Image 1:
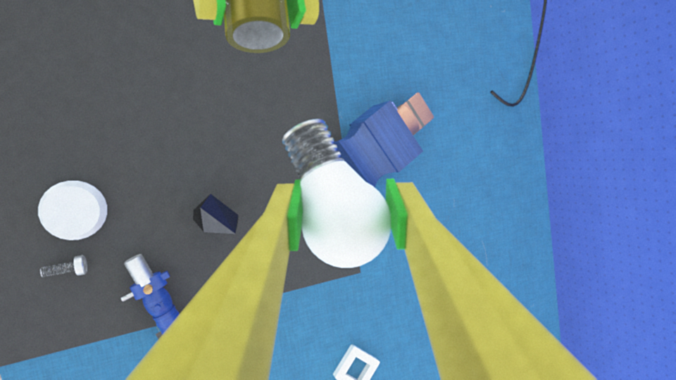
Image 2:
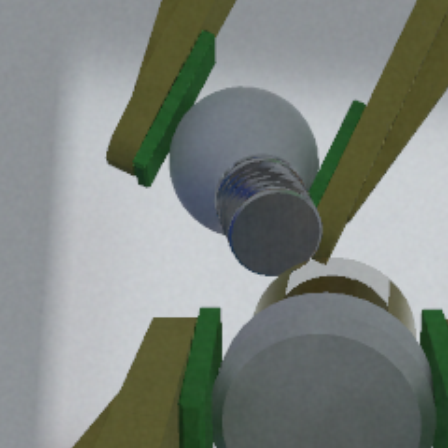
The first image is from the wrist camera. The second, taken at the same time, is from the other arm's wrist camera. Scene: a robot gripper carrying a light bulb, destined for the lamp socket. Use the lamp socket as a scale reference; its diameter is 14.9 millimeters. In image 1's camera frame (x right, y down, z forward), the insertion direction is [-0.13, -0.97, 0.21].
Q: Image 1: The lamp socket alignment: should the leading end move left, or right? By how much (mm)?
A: left, 10.1 mm

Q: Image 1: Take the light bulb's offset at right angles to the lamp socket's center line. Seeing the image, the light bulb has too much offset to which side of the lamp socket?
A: The right

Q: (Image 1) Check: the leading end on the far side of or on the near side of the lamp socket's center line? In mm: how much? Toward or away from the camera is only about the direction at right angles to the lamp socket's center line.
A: far side, 0.3 mm

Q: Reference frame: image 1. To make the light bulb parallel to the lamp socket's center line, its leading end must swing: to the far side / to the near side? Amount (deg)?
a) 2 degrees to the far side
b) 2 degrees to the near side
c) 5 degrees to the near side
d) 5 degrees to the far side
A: b

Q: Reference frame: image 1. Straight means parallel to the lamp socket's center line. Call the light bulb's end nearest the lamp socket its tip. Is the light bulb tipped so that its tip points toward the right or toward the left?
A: Its tip points toward the left.

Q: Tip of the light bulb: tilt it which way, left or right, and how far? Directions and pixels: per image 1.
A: 17° to the right
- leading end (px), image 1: (303, 130)
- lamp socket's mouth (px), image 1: (258, 36)
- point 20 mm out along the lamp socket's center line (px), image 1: (264, 97)
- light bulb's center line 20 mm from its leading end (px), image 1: (332, 192)
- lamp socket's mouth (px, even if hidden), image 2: (333, 336)
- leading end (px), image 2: (276, 234)
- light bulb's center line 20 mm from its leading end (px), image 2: (253, 183)
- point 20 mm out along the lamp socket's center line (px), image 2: (340, 281)
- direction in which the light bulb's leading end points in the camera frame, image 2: [0.21, 0.47, -0.86]
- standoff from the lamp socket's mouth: 31.3 mm
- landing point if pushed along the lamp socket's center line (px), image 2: (250, 310)
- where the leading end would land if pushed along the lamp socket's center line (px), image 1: (291, 34)

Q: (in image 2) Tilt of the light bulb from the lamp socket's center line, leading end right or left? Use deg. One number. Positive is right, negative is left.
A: 17

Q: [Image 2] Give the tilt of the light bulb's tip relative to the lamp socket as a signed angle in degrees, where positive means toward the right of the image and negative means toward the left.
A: +17°
